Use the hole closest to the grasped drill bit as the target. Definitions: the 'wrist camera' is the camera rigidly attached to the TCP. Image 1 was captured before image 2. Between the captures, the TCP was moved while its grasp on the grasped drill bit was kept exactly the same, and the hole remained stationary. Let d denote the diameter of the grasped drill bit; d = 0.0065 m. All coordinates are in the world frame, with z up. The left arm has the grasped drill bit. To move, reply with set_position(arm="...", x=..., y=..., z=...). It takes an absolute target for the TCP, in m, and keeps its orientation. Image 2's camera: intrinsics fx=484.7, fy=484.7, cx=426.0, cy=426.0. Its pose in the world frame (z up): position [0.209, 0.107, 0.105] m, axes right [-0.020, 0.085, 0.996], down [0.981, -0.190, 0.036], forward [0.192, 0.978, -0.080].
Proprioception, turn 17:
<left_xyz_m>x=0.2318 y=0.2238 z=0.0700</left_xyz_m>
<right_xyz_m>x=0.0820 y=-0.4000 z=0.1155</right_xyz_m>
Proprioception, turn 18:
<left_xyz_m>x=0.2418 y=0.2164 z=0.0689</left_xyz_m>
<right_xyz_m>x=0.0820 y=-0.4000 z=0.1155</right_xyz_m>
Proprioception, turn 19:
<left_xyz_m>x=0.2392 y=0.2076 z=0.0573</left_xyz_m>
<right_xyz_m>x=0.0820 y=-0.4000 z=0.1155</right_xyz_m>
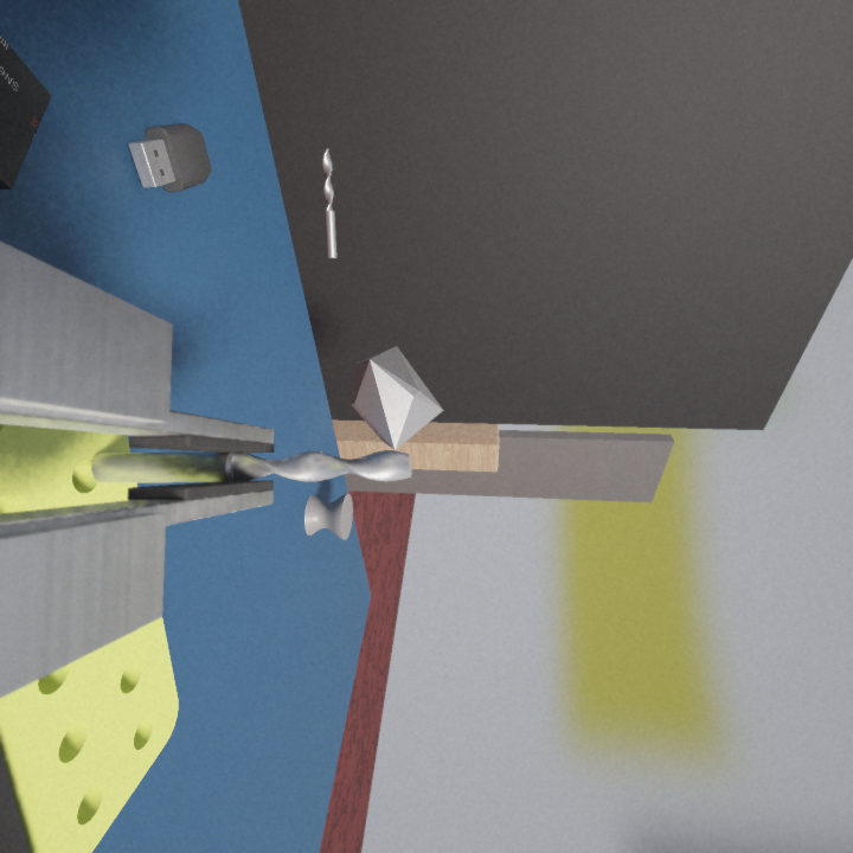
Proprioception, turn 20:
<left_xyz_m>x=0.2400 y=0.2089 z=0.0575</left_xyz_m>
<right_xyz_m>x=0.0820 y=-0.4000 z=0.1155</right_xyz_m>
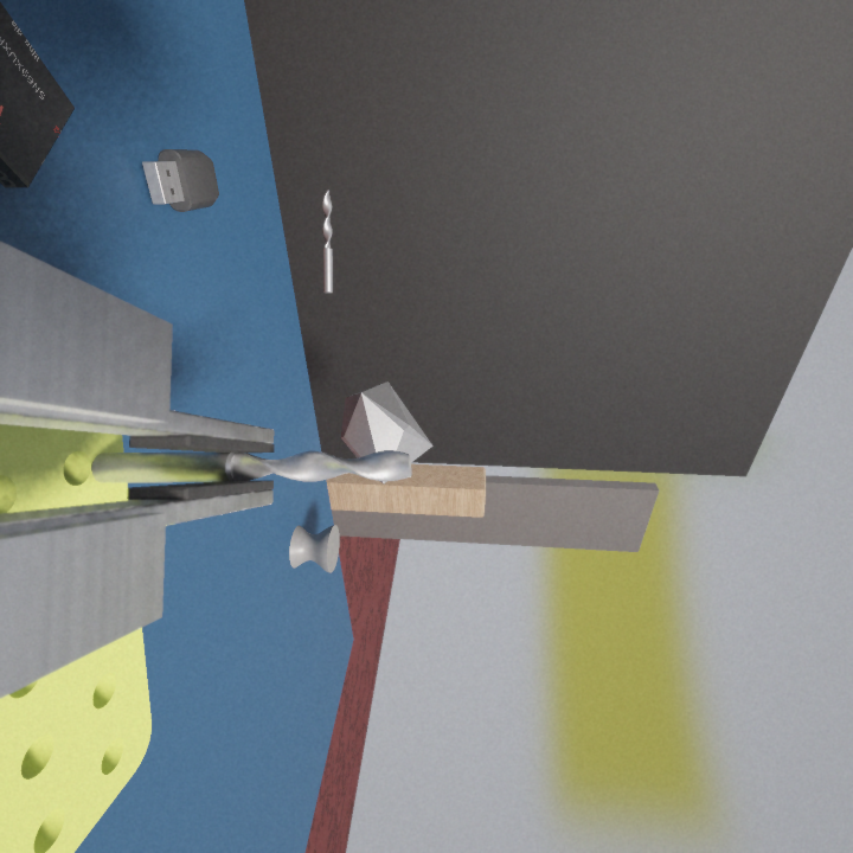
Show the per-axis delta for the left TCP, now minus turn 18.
x=-0.0018 y=-0.0075 z=-0.0114
